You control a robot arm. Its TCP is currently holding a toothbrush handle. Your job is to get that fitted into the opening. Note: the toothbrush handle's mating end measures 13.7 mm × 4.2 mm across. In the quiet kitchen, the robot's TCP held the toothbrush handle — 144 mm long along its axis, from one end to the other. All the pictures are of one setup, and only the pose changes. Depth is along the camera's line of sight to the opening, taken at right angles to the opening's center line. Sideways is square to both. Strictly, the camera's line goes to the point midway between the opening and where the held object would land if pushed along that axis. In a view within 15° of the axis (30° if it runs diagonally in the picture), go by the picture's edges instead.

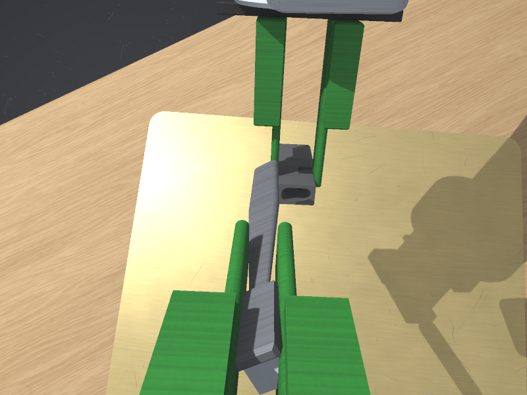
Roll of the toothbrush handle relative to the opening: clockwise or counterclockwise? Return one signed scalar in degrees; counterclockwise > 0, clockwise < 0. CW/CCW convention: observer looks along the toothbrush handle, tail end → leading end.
29
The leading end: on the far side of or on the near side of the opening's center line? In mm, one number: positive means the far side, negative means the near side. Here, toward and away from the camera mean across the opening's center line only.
-27.2
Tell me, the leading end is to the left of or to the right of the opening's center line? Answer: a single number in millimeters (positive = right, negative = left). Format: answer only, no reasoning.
-16.5
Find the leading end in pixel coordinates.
(266, 165)
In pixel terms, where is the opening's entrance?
(296, 194)

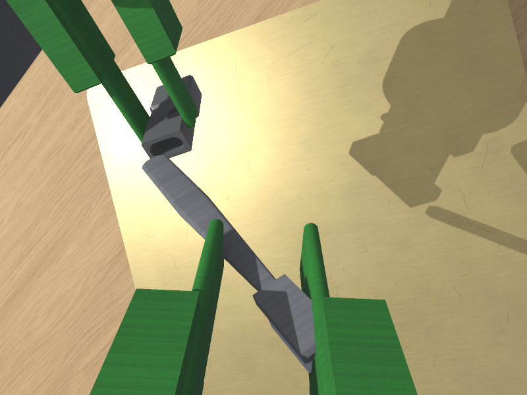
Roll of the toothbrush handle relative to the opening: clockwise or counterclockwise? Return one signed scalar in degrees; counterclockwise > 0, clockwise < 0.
-6
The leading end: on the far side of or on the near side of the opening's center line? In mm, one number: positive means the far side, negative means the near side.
4.0
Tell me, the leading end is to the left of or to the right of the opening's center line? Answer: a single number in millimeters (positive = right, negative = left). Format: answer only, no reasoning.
-5.2
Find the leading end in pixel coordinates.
(152, 160)
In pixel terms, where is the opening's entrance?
(166, 147)

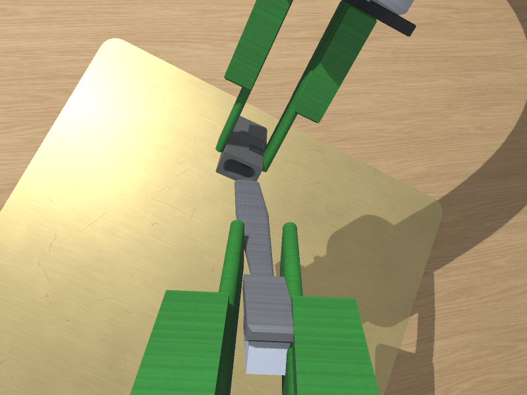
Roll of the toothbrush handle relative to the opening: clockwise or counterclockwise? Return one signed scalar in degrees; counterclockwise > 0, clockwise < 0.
19
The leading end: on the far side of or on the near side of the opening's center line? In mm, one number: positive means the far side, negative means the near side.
5.5
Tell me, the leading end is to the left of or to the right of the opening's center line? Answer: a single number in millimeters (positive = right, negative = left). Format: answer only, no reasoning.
5.2
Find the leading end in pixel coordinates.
(246, 182)
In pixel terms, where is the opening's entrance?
(239, 170)

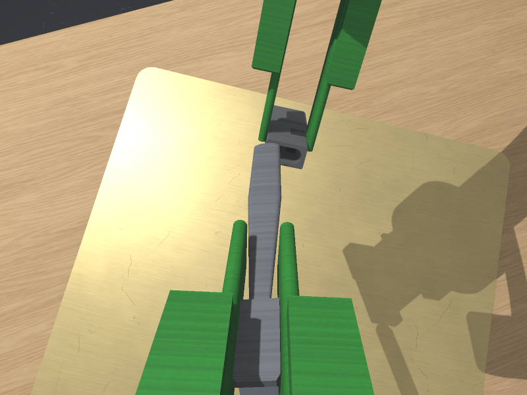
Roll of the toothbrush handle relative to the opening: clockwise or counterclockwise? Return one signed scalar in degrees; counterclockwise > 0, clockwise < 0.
16
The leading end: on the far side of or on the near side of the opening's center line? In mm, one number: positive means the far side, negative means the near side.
-7.6
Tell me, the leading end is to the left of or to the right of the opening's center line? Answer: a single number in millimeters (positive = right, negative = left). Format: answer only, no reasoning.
-10.0
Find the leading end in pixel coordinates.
(267, 145)
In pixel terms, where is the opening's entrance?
(285, 154)

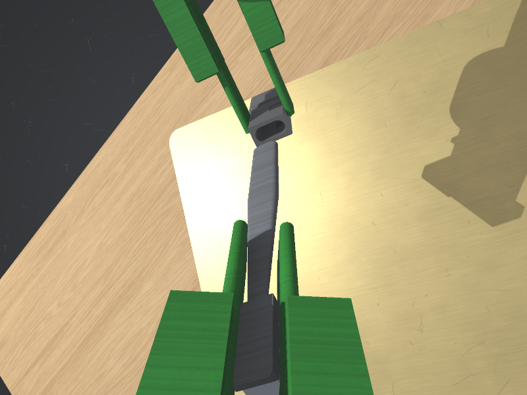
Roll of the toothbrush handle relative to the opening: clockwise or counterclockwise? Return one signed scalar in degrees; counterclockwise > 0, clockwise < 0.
0
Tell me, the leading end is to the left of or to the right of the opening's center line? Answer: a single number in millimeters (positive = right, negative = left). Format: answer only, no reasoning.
-2.2
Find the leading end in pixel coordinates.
(265, 145)
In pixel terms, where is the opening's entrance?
(270, 131)

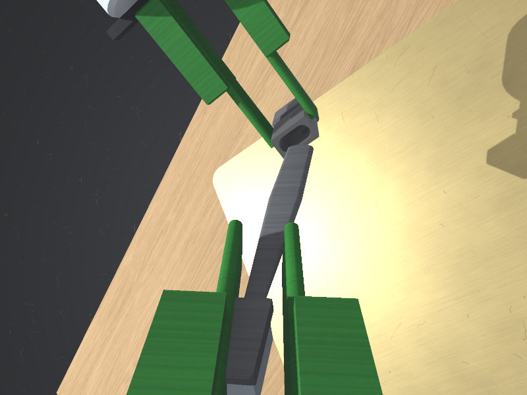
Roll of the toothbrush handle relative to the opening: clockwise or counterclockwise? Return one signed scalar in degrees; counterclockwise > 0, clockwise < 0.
-31
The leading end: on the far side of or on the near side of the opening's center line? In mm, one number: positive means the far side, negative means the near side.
3.7
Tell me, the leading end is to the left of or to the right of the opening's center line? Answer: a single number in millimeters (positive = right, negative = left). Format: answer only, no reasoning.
3.6
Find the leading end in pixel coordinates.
(301, 146)
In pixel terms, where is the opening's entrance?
(294, 138)

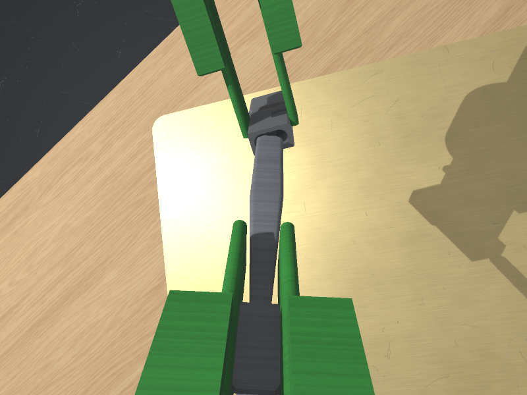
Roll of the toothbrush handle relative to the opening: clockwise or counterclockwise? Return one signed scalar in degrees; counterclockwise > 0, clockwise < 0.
-18
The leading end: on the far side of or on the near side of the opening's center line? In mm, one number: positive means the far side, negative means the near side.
-2.5
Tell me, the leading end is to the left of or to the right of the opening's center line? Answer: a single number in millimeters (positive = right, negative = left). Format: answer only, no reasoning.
-0.6
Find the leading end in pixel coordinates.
(270, 137)
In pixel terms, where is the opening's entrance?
(271, 140)
